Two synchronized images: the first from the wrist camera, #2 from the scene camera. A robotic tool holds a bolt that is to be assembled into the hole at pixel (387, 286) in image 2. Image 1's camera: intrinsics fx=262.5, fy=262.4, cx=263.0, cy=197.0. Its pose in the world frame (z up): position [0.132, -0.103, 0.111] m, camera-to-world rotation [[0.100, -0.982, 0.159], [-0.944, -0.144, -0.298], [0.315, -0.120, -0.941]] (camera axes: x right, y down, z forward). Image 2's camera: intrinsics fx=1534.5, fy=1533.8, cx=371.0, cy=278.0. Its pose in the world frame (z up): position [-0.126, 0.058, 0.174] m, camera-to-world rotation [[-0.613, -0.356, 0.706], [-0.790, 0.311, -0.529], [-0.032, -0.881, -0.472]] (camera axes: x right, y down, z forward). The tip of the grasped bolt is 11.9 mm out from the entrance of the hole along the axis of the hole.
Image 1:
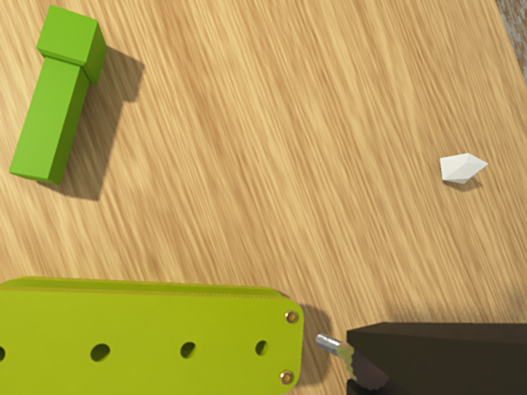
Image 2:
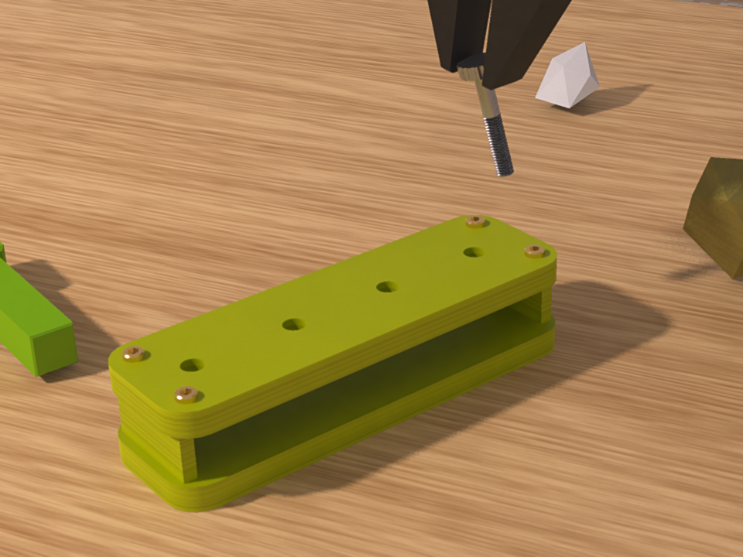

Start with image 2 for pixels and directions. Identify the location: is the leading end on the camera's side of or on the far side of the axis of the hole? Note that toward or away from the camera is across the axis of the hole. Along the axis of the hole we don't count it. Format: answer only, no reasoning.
Far side

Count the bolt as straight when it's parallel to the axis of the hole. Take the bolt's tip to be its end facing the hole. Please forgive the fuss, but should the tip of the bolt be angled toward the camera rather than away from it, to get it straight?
No

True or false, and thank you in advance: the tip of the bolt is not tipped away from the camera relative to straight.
True

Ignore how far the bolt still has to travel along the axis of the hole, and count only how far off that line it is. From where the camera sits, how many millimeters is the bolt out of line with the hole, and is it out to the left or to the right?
25.4 mm, to the right

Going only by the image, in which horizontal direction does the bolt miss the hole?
Rightward

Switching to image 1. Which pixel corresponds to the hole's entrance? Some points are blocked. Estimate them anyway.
(188, 350)

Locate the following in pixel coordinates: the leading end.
(321, 340)

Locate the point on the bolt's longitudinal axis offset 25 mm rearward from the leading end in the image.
(366, 361)

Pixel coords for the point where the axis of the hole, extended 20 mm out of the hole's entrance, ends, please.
(192, 386)

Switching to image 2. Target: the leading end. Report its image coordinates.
(505, 173)

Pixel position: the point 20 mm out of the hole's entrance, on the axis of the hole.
(385, 199)

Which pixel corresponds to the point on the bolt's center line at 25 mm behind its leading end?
(480, 67)

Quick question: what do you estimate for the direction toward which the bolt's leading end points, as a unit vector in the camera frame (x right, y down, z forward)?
[0.25, 0.88, 0.40]

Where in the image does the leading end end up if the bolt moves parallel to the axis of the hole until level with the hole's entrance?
(505, 222)

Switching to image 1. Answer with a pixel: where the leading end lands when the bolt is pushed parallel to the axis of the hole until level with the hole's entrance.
(304, 327)
